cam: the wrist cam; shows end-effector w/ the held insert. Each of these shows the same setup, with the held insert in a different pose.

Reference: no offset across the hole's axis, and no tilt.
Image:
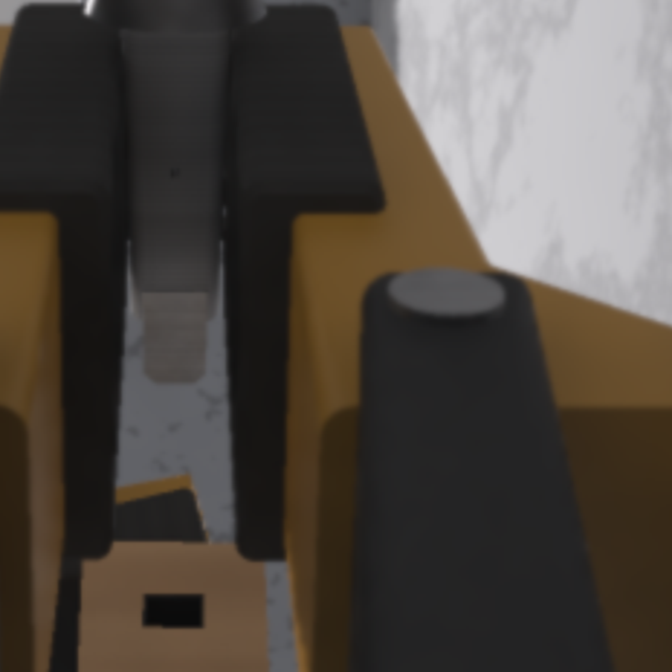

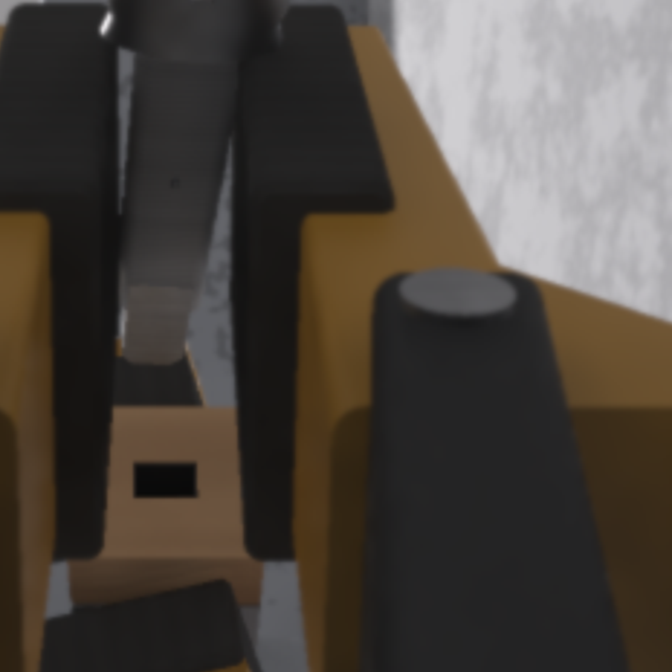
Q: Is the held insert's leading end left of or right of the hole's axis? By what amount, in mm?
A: Left, 1.0 mm

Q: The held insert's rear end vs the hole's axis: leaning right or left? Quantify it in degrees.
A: Right, 5°

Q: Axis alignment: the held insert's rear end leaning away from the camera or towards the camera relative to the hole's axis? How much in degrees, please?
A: Away, 2°

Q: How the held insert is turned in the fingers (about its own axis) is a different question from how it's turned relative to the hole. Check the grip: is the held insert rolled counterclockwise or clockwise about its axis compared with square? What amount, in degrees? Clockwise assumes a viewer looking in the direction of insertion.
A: 0°
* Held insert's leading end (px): [150, 355]
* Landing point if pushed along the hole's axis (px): [151, 475]

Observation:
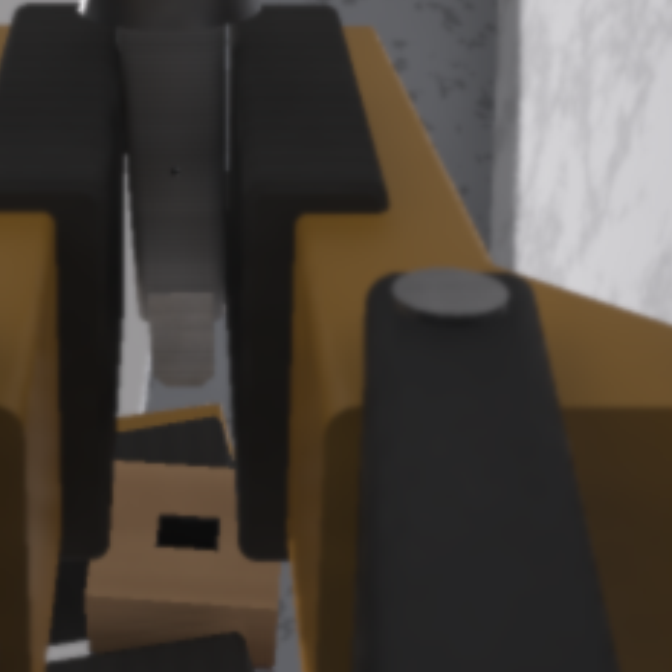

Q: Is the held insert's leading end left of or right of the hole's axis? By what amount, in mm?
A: Left, 0.3 mm

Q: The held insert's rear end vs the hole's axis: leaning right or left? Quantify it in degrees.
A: Left, 1°

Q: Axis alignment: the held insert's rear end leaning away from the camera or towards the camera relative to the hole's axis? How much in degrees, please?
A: Away, 1°

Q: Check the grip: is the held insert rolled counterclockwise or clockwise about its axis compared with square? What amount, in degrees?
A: Clockwise, 1°
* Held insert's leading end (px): [184, 377]
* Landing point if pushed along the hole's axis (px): [184, 573]

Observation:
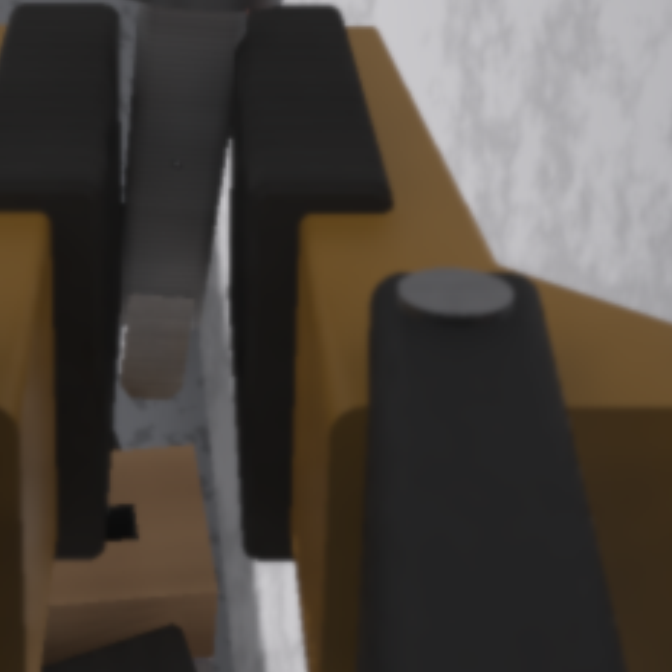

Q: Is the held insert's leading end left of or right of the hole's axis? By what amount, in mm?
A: Right, 3.2 mm

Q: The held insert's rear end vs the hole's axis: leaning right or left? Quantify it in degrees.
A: Right, 4°

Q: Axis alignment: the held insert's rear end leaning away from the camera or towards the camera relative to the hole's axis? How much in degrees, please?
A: Away, 4°

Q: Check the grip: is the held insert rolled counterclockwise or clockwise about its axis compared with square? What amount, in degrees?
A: 0°
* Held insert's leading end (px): [149, 391]
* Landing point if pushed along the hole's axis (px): [146, 490]

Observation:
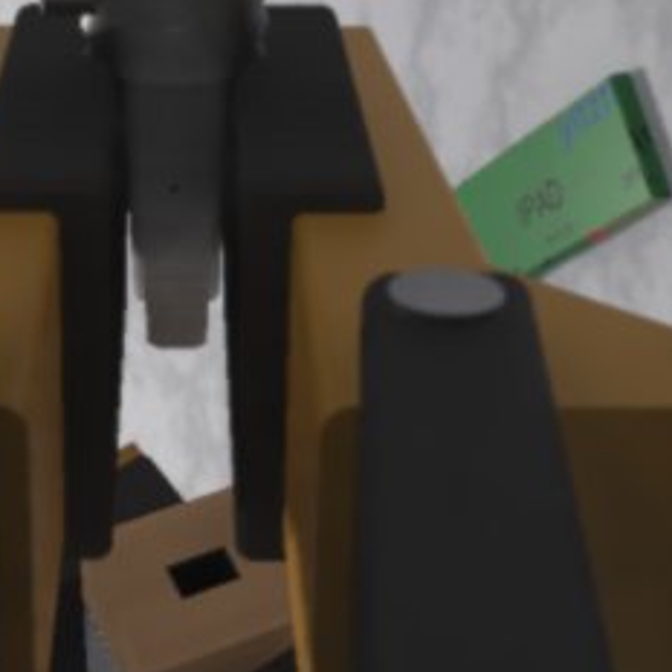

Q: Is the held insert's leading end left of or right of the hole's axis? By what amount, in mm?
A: Left, 2.1 mm

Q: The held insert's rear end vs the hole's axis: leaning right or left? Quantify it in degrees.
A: 0°

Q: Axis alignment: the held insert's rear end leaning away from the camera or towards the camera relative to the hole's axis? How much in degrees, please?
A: Towards, 12°

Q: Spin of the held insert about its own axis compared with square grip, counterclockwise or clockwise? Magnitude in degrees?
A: 0°
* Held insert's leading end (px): [177, 339]
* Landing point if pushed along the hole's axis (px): [176, 506]

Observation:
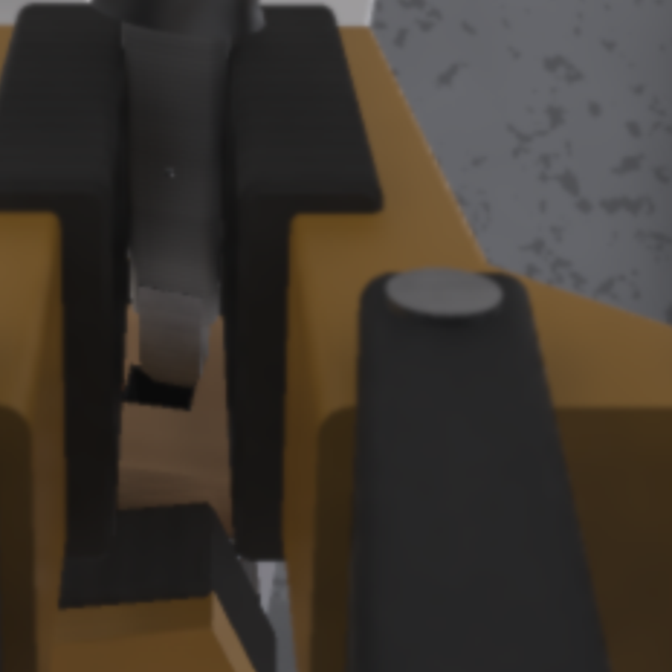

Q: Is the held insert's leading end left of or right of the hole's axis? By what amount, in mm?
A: Right, 1.1 mm

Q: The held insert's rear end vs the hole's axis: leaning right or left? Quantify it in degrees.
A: Right, 6°

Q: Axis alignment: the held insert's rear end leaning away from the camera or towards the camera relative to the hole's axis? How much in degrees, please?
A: Away, 7°

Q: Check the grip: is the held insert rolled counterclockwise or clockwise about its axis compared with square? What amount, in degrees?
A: Clockwise, 14°
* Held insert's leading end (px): [174, 375]
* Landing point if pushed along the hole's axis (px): [176, 386]

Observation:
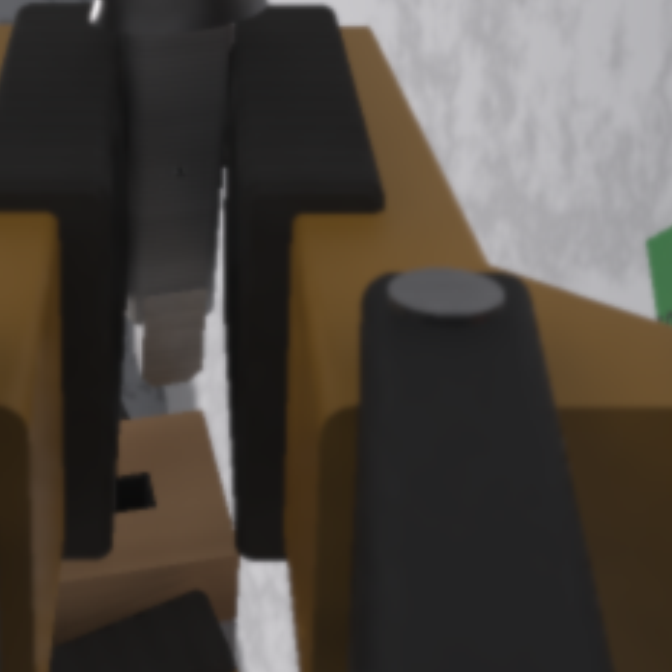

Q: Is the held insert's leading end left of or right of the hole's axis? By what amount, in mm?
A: Right, 3.5 mm

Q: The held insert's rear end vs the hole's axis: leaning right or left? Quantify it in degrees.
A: Right, 1°

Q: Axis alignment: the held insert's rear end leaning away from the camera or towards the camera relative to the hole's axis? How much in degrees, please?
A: 0°

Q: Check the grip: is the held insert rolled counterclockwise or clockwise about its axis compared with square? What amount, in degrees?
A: Counterclockwise, 12°
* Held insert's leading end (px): [168, 376]
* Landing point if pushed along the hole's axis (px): [167, 453]
